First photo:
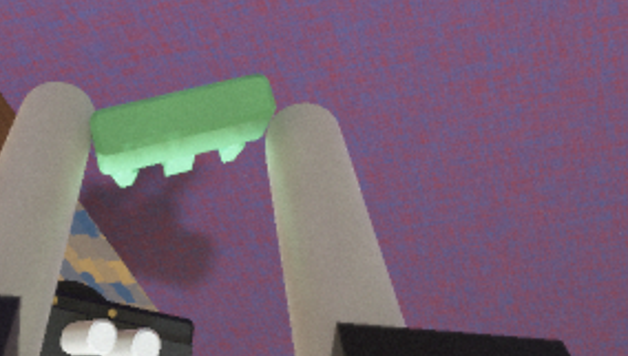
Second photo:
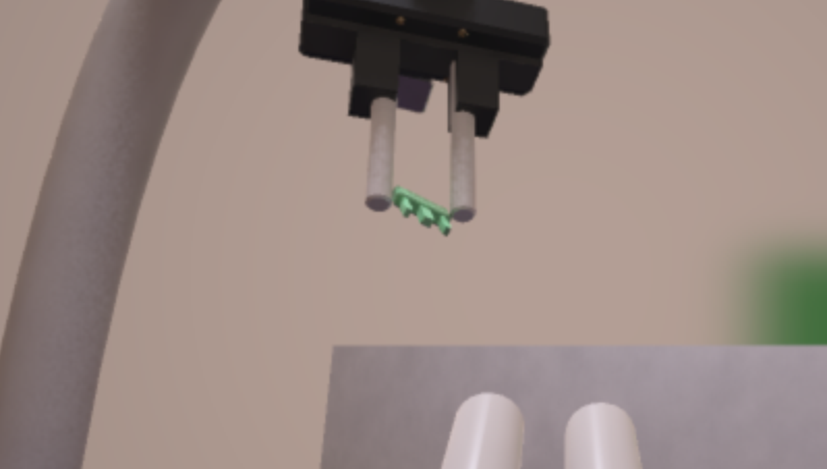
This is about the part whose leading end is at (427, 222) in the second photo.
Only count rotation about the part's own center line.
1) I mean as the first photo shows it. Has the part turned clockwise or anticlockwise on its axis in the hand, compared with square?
Anticlockwise

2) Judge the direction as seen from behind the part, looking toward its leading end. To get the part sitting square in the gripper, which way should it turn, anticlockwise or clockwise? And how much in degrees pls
Clockwise, 18°

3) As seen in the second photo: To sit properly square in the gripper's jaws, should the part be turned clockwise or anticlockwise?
Anticlockwise

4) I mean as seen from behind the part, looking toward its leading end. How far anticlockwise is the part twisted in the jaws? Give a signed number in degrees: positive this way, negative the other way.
18

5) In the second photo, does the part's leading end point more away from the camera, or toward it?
Toward
